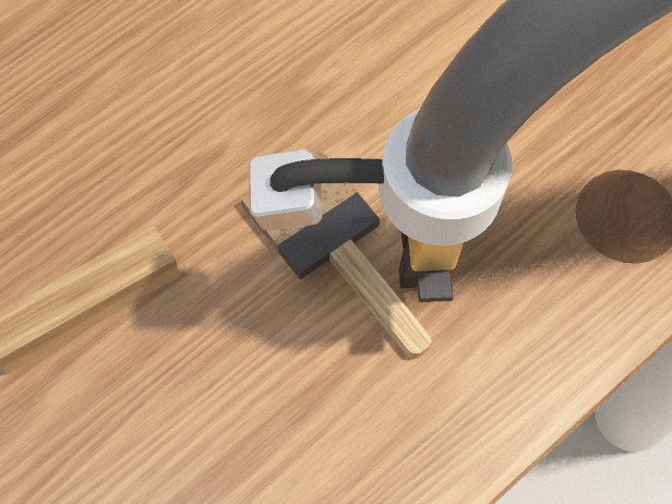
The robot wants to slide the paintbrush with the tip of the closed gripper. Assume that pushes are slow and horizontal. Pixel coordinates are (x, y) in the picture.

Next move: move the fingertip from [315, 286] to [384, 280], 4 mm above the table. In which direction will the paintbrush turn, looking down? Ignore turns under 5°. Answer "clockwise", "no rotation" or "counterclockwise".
counterclockwise
